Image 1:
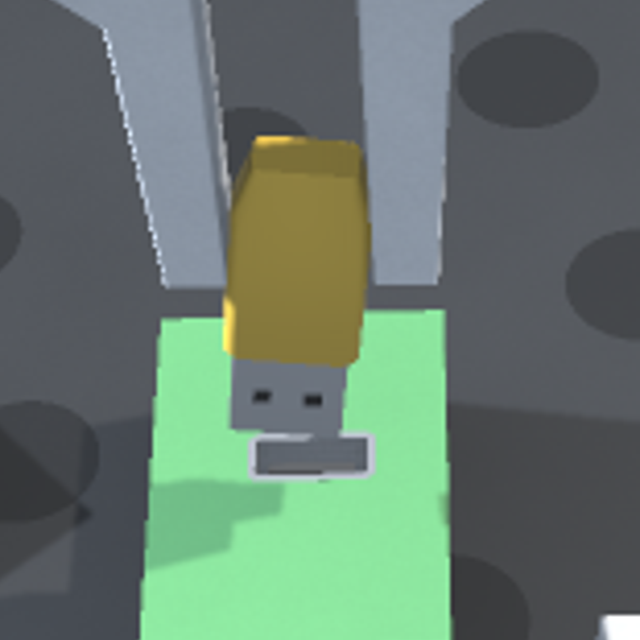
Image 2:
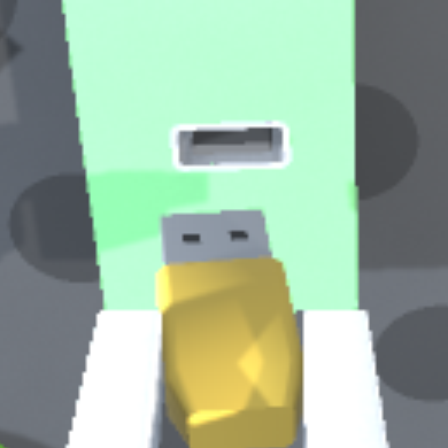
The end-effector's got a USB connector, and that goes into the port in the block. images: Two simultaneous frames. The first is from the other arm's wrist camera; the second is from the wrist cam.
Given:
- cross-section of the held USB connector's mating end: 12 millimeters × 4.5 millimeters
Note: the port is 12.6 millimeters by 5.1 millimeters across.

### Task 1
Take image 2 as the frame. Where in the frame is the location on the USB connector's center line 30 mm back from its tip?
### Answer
(235,387)
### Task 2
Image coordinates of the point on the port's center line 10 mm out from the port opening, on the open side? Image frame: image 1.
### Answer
(306,398)
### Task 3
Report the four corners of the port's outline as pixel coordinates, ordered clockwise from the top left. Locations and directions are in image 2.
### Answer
(176,130), (282,126), (283,162), (180,165)
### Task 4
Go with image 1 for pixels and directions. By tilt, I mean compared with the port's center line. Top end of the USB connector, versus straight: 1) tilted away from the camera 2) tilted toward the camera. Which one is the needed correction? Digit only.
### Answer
2
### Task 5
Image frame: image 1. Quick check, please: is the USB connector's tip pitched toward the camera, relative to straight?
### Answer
Yes
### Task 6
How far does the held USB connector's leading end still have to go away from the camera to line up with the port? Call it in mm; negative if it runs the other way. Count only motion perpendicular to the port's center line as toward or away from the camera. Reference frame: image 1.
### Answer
3.6
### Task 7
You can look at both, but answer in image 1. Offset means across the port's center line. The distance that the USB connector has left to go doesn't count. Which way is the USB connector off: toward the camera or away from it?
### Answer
Toward the camera, 3.6 mm.
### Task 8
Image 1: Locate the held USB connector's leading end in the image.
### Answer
(285,420)
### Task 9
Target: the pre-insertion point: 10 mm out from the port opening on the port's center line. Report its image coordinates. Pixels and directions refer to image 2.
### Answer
(228,194)
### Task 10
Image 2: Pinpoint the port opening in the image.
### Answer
(230,146)
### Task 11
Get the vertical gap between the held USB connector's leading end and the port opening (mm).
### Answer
10.9 mm
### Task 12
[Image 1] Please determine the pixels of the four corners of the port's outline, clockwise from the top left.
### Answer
(255,440), (368,437), (368,472), (254,475)
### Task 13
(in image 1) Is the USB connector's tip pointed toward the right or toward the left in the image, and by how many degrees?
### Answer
Toward the left, 7°
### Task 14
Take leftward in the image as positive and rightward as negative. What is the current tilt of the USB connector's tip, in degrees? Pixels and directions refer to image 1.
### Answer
7°
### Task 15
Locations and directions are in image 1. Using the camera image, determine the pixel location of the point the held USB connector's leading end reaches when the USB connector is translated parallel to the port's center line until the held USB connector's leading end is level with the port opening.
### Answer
(292,484)
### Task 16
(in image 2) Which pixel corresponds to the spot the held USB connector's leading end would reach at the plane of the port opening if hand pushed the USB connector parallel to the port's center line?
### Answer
(215,173)
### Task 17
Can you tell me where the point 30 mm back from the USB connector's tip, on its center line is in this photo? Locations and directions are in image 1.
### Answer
(302,209)
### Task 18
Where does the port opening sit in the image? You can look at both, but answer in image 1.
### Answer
(311,456)
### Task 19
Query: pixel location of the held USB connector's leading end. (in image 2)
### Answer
(212,227)
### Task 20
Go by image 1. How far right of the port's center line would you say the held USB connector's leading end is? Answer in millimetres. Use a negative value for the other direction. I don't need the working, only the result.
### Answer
-2.4
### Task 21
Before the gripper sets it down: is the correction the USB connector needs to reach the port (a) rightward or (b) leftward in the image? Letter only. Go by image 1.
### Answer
a
